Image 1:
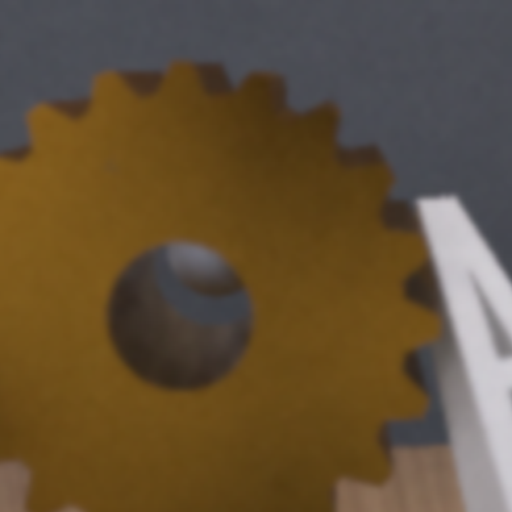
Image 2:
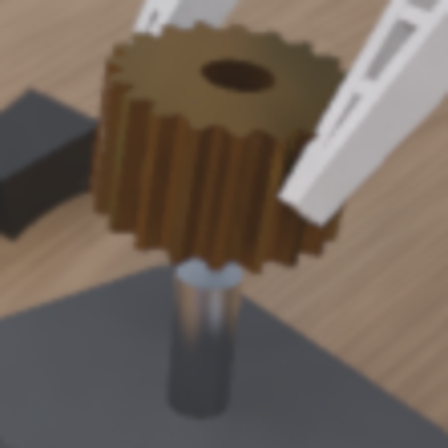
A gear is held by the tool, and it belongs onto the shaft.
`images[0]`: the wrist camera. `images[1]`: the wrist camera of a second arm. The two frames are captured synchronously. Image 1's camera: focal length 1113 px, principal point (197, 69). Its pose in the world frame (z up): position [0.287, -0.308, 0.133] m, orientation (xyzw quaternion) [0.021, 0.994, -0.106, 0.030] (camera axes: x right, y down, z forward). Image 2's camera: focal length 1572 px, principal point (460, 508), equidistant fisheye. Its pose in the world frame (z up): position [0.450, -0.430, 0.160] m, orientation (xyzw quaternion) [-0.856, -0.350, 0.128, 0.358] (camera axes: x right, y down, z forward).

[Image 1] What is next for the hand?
Tilt the gear's tail end 4° to the right, pivoting on its leading end. Then guide it straight on.
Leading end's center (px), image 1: (212, 266)
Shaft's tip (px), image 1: (216, 247)
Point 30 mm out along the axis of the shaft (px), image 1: (200, 306)
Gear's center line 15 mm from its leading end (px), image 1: (191, 299)
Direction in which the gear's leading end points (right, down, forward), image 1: [0.13, 0.00, 0.99]
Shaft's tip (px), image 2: (209, 272)
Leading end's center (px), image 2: (215, 205)
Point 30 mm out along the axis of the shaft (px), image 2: (228, 92)
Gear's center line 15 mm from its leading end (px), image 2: (230, 116)
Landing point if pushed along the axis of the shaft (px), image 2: (209, 272)
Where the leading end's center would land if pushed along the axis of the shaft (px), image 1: (217, 248)
